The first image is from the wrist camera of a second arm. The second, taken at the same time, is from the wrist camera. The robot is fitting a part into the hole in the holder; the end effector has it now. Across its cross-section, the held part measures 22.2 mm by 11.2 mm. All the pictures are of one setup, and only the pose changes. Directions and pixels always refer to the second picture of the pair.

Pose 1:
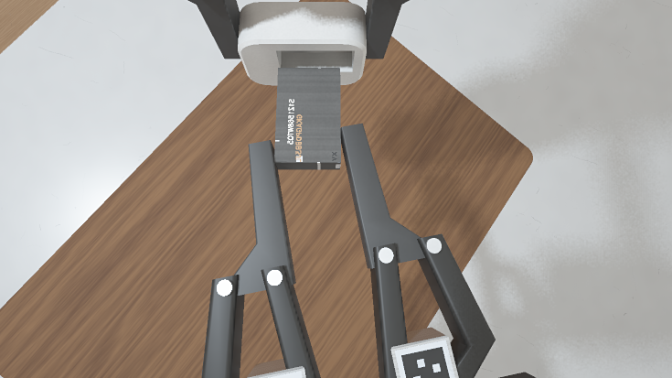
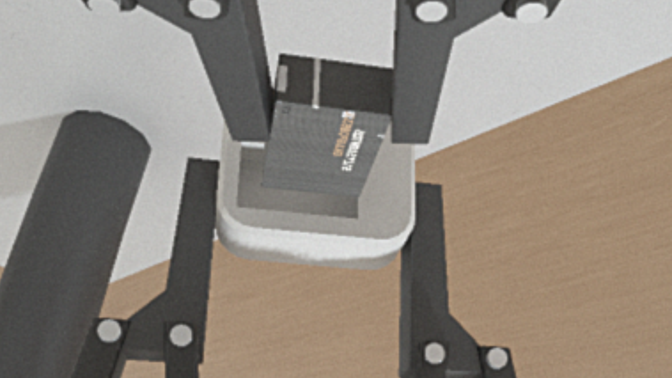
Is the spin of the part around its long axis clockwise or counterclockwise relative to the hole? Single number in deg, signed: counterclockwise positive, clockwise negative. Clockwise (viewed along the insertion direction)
0

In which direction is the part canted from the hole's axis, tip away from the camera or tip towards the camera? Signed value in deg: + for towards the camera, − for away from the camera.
0

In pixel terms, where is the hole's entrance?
(299,180)

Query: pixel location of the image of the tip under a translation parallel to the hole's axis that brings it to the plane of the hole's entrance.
(309,181)

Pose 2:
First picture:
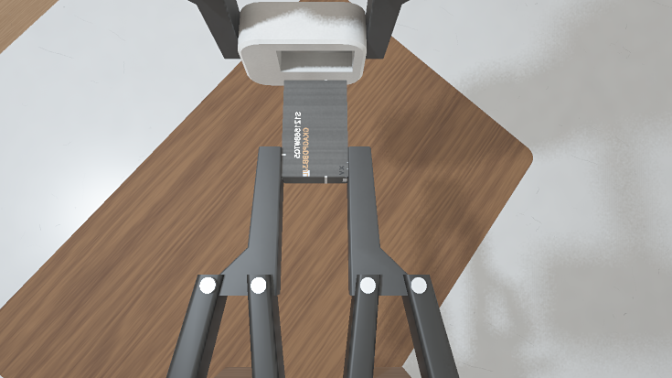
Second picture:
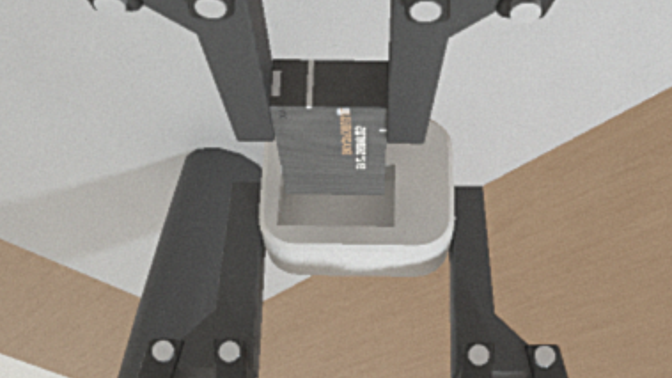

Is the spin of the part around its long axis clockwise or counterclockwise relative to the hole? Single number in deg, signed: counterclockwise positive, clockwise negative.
0

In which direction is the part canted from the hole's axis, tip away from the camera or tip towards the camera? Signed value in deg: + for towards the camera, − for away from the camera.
0

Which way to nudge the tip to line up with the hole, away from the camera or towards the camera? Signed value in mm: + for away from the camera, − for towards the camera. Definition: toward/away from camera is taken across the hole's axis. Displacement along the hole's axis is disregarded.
0.0

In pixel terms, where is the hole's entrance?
(337,194)

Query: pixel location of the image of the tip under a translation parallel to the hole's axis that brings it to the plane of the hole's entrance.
(337,194)

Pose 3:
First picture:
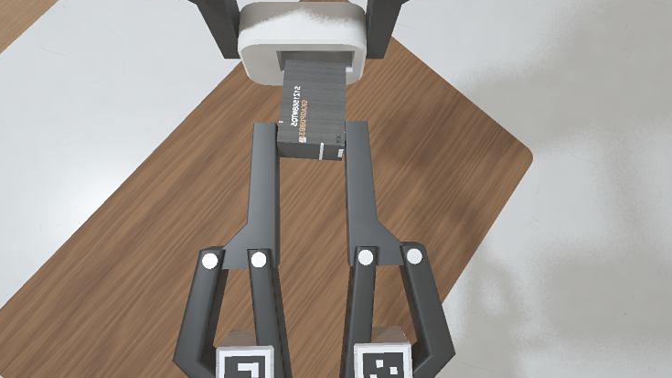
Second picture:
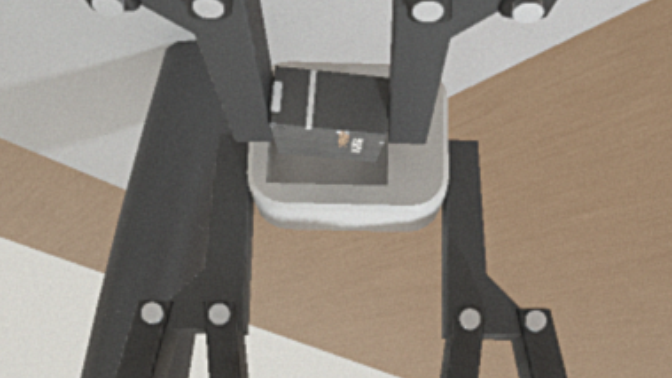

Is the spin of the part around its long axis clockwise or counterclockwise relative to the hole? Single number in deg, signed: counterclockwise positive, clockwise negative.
-3

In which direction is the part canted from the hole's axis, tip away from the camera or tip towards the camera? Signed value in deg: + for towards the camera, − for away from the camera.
-14

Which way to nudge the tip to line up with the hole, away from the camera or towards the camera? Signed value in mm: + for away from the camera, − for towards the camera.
-3.0

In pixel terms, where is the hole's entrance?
(328,149)

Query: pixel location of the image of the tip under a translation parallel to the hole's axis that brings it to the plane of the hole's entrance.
(329,137)
